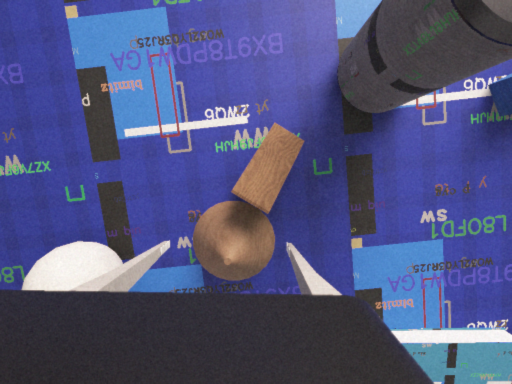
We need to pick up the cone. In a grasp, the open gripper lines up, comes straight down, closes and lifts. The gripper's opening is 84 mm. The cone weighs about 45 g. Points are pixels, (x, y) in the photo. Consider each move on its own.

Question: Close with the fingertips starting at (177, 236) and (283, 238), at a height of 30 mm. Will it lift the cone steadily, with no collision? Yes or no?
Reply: No

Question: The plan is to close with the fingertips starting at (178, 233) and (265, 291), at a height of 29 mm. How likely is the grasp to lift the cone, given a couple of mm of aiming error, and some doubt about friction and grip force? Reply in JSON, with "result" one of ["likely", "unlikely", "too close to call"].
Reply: {"result": "unlikely"}
